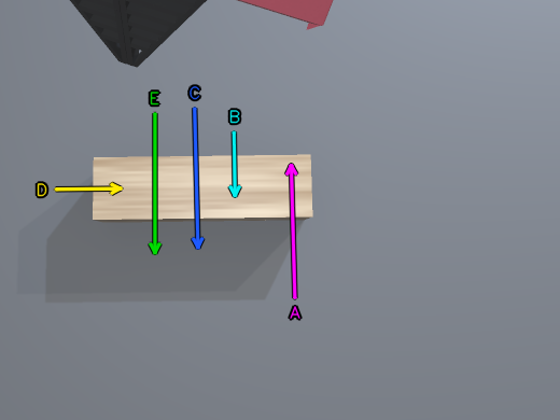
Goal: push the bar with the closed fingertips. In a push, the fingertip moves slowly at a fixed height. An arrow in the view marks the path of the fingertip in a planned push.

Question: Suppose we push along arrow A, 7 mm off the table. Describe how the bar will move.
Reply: It slides, and turns counterclockwise by about 40° (seen from above).
